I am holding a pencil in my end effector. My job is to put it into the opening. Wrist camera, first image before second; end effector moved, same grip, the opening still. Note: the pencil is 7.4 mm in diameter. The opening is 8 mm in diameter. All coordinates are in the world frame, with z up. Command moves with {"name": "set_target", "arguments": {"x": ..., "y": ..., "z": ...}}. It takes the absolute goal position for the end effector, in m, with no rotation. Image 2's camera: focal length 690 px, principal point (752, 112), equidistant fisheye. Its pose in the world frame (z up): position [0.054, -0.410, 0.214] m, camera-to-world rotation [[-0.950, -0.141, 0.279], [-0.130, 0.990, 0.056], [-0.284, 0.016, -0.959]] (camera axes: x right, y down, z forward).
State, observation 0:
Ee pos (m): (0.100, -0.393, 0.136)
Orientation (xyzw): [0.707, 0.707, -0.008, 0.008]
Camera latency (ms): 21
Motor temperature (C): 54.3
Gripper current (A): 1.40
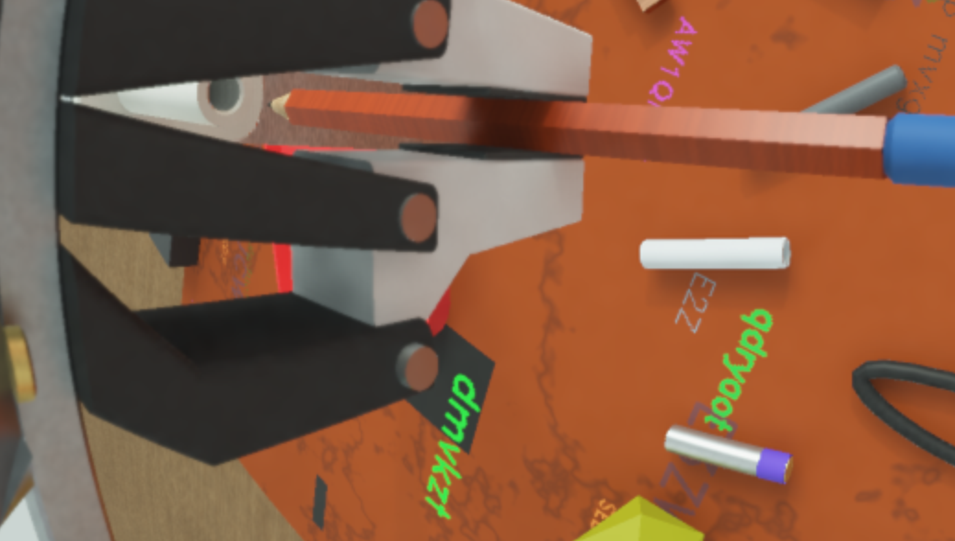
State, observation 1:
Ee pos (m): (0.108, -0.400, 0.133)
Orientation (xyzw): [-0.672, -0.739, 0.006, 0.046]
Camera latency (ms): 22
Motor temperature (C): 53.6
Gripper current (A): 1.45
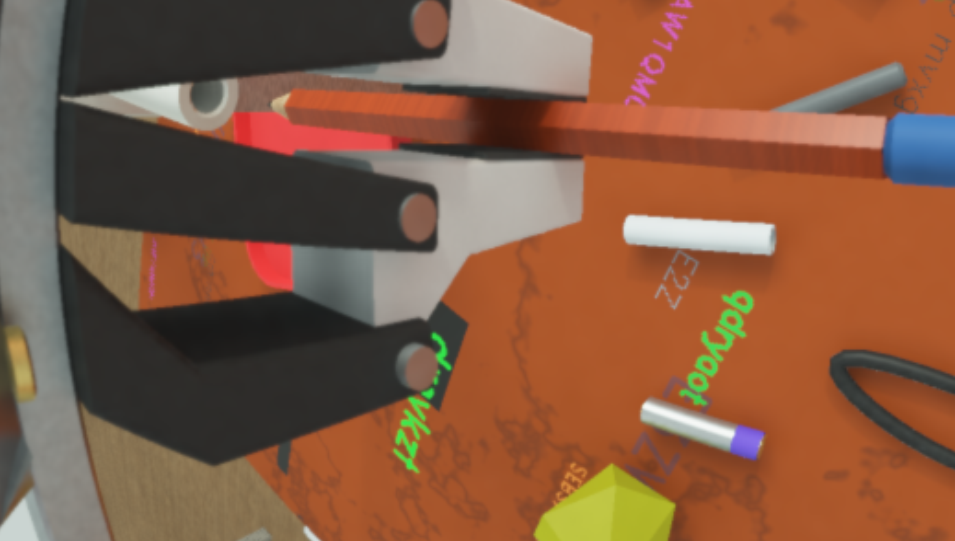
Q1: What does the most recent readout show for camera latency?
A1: 22 ms

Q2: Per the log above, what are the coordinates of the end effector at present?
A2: (0.108, -0.400, 0.133)

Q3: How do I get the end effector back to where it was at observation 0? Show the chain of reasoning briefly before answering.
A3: Now at (0.108, -0.400, 0.133)
Move by (-0.008, 0.007, 0.003)
x: 0.108 - 0.008 = 0.100
y: -0.400 + 0.007 = -0.393
z: 0.133 + 0.003 = 0.136
So: {"name": "set_target", "arguments": {"x": 0.100, "y": -0.393, "z": 0.136}}
